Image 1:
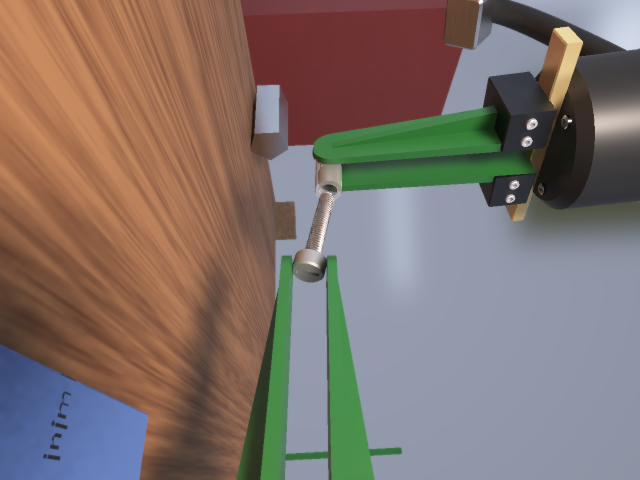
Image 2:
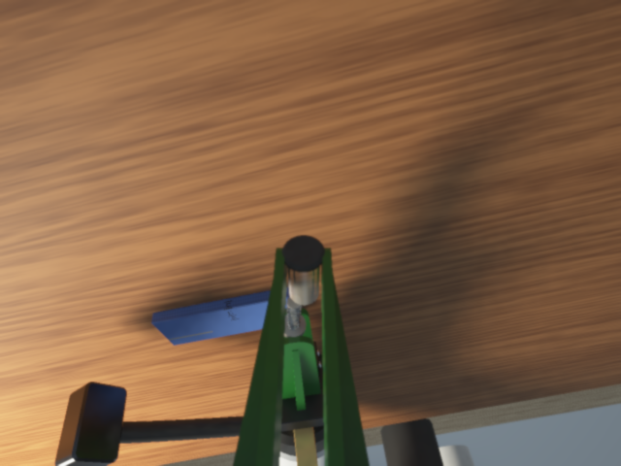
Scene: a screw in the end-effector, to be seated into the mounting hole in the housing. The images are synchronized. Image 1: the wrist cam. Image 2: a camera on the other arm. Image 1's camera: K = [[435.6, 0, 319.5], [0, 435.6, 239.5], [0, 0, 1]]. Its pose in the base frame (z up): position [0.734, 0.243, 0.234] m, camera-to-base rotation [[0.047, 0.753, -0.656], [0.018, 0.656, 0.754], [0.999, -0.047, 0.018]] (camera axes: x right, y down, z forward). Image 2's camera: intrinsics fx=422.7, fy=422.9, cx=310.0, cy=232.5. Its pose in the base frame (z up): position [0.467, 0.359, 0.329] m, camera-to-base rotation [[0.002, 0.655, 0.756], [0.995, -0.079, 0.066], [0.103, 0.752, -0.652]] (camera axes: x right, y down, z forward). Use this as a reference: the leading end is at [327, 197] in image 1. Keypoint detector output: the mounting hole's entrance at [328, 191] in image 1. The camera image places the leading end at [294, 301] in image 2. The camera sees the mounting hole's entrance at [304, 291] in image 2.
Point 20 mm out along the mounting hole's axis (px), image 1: [328, 226]
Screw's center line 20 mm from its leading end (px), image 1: [317, 233]
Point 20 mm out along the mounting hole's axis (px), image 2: [304, 315]
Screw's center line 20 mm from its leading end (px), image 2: [293, 316]
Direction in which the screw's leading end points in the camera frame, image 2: [0.04, -0.46, -0.88]
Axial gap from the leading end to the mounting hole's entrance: 7.8 mm
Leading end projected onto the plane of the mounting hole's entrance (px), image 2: [293, 291]
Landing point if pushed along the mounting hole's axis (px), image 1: [327, 183]
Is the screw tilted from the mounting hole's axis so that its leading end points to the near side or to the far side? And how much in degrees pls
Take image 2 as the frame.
Near side, 10 deg
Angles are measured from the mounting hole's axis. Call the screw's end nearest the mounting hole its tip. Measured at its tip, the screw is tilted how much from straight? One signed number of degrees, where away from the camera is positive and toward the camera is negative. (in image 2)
-10°
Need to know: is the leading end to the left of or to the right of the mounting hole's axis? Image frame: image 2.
Left
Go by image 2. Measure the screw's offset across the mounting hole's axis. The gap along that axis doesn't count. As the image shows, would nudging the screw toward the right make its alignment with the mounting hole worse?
No
